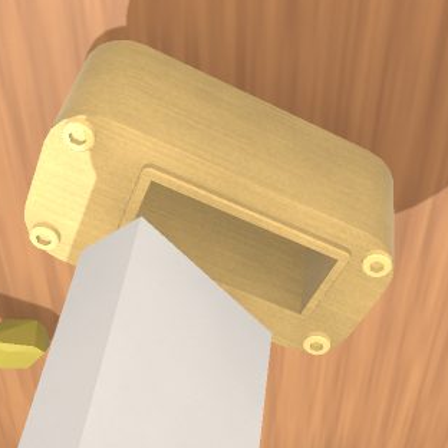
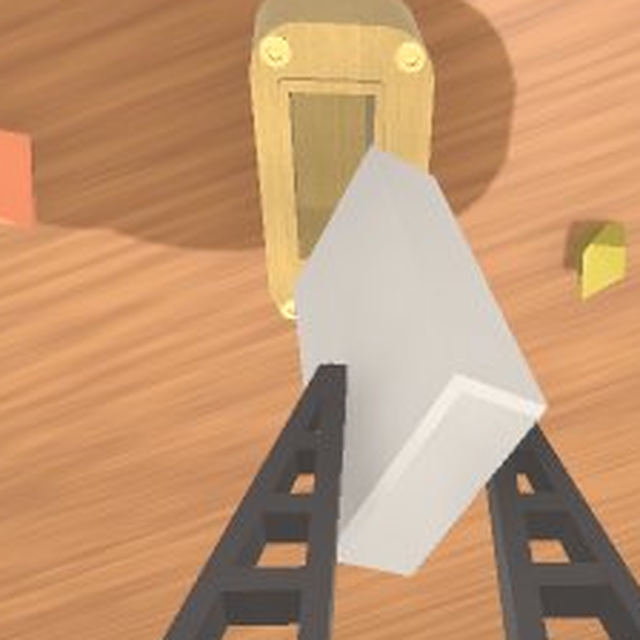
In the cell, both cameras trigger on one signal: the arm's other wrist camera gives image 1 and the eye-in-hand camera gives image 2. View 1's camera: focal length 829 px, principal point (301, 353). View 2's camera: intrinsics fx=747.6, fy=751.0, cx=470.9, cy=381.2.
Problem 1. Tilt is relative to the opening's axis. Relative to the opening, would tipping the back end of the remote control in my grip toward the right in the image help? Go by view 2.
No
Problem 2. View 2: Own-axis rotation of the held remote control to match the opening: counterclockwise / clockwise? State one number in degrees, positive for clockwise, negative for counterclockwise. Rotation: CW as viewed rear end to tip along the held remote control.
-28
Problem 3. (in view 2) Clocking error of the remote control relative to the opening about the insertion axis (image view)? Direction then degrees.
CW 28 deg
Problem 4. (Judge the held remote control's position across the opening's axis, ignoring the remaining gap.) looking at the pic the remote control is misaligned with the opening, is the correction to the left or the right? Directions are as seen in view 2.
to the left
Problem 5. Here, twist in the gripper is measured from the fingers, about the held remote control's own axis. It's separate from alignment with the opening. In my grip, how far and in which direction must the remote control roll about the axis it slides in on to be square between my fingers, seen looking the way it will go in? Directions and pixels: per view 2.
28° counterclockwise
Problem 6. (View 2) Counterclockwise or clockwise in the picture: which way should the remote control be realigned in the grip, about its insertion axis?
counterclockwise
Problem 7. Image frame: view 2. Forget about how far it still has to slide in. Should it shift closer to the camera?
Yes
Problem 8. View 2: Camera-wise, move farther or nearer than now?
Nearer
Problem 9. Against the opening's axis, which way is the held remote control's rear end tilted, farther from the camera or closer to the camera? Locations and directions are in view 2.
Closer
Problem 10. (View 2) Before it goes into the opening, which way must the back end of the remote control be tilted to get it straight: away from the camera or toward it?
The back end must be tilted 2° away from the camera.
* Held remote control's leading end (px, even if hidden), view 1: (182, 288)
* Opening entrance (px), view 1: (230, 252)
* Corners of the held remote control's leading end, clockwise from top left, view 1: (93, 247), (142, 219), (263, 326), (215, 347)
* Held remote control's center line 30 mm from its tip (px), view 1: (156, 414)
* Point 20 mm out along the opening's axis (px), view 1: (216, 321)
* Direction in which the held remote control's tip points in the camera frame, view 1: [0.06, -0.78, 0.62]
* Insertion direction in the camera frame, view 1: [0.07, -0.73, 0.68]
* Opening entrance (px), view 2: (334, 182)
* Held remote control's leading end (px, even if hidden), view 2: (361, 231)
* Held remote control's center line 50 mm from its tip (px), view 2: (398, 365)
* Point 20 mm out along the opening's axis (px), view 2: (338, 227)
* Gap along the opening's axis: 9.7 mm
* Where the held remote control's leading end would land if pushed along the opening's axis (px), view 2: (358, 210)
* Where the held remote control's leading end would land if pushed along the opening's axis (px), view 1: (190, 256)
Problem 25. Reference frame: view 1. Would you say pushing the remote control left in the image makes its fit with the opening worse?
Yes
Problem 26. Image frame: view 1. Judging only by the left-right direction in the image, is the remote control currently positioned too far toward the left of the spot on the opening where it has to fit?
Yes
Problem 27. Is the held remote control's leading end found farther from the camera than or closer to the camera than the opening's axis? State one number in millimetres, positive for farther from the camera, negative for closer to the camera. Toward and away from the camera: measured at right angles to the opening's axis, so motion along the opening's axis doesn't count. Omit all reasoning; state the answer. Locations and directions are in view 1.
3.8
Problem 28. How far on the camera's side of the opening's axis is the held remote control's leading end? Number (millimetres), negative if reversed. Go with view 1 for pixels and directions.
-3.8
